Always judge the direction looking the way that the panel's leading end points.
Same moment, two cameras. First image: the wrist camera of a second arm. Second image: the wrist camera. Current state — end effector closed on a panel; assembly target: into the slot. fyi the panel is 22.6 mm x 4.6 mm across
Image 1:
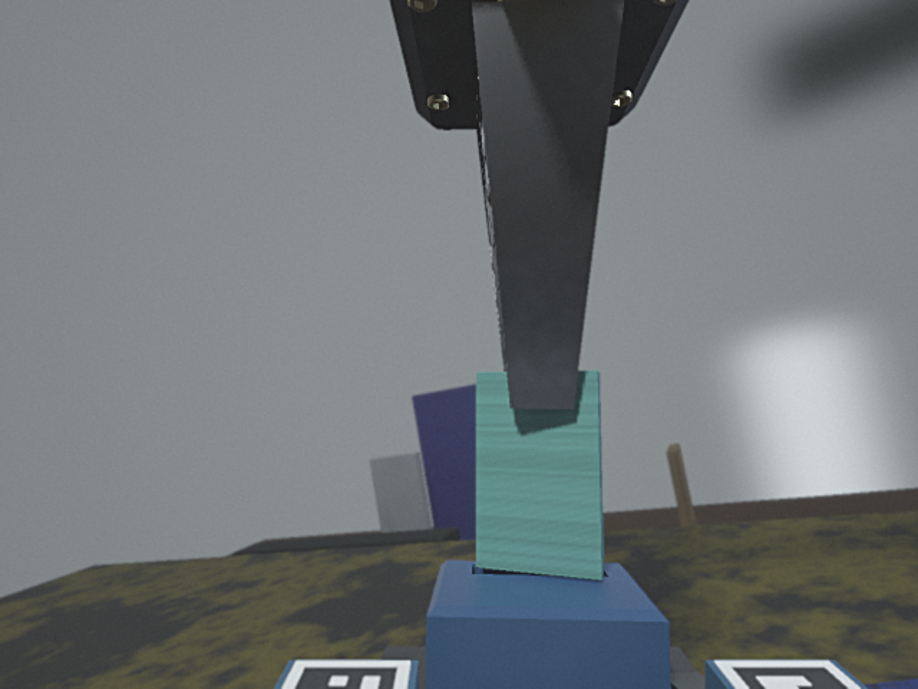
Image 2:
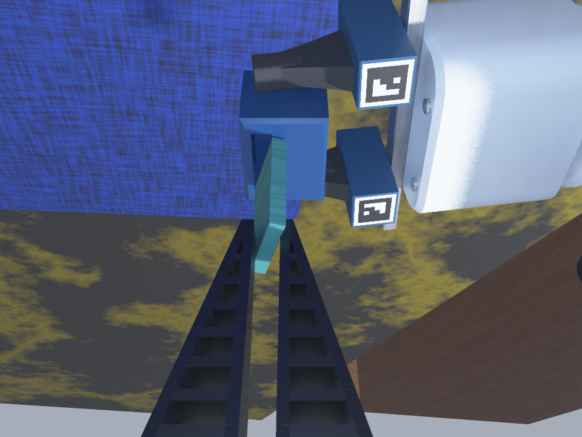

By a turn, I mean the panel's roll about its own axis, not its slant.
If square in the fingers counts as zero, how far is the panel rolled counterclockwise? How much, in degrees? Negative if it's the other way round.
-16
